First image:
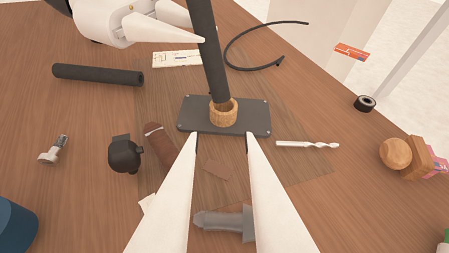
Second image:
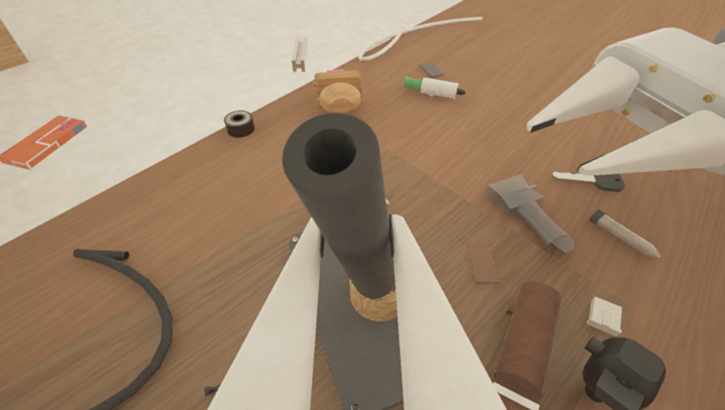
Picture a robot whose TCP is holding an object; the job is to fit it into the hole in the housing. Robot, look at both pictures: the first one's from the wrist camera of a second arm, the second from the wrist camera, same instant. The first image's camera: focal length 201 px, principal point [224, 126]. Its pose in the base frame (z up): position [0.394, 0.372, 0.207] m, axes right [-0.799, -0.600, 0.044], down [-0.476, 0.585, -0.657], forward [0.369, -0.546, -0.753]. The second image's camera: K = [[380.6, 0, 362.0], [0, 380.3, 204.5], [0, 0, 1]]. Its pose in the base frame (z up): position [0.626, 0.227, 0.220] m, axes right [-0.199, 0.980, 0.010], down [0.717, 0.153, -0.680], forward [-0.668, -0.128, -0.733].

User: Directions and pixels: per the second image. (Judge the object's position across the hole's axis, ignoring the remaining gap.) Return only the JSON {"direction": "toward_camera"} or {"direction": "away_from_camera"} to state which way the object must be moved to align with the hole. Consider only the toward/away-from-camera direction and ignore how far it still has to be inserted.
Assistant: {"direction": "away_from_camera"}
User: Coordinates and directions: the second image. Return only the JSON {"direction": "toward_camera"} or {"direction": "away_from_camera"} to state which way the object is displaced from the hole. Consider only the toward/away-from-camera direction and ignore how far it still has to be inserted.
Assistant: {"direction": "toward_camera"}
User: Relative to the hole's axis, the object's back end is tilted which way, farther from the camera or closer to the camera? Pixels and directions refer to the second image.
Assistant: Closer
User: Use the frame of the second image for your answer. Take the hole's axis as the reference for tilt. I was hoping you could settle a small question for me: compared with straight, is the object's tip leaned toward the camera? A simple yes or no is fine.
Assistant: No
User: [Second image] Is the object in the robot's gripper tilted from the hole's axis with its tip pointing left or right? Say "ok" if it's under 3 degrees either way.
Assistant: Right
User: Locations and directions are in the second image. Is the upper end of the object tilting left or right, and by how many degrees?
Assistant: Left, 5 degrees
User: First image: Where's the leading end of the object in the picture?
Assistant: [221, 98]
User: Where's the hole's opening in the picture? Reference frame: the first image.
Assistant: [223, 104]
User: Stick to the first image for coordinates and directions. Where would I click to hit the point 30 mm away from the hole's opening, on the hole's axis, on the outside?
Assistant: [224, 86]
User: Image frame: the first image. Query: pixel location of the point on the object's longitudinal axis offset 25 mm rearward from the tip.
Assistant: [217, 80]
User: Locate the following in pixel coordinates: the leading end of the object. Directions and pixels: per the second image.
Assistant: [374, 277]
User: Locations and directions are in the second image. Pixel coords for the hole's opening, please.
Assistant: [381, 273]
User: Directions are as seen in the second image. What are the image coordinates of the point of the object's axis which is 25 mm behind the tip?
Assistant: [370, 266]
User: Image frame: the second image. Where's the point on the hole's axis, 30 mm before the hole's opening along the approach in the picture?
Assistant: [383, 242]
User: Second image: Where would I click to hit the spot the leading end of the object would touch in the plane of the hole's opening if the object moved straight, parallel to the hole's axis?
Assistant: [373, 281]
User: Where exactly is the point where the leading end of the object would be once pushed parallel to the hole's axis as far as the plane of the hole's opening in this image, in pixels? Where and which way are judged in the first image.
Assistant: [221, 101]
